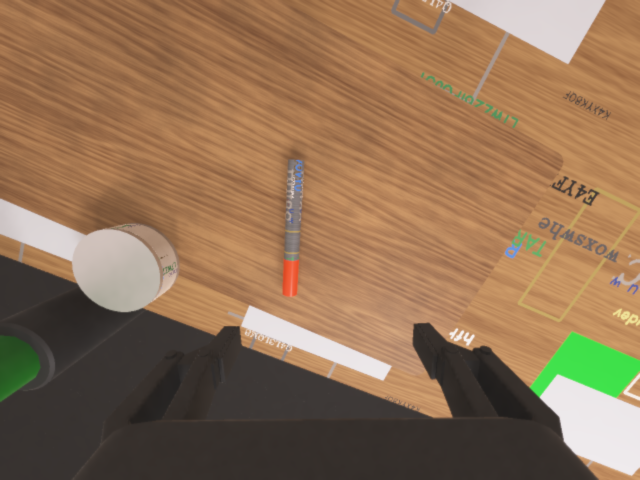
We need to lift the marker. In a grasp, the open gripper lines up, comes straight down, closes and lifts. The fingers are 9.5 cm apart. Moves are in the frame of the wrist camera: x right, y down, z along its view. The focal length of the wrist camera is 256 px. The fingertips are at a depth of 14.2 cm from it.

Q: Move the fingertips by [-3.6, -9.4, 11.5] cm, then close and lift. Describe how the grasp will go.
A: It's held firmly, and lifts cleanly.

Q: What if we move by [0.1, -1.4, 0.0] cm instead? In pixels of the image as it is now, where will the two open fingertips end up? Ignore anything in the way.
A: [242, 310] and [414, 308]

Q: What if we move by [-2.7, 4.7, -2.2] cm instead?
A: [168, 454] and [370, 452]
